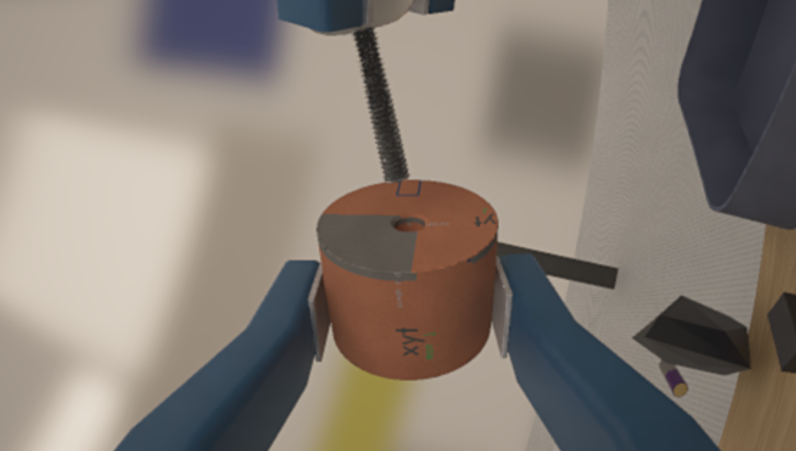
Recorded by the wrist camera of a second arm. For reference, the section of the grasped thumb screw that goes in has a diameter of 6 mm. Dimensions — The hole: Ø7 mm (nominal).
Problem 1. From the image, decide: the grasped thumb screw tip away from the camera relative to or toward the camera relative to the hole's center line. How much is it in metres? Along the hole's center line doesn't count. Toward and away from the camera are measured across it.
0.0024 m away
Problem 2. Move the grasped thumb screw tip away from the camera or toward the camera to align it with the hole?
toward
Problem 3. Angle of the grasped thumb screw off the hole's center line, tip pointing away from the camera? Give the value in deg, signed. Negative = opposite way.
-10
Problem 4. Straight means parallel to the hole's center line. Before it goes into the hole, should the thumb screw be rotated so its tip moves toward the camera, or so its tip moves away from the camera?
It should be rotated so its tip moves away from the camera.
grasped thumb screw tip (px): [397, 179]
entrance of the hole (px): [409, 222]
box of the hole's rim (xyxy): [393, 214, 425, 230]
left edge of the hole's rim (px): [393, 223]
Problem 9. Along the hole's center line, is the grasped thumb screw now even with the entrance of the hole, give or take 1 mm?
no
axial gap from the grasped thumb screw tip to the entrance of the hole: 0.0095 m
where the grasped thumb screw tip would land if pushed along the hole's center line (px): [399, 217]
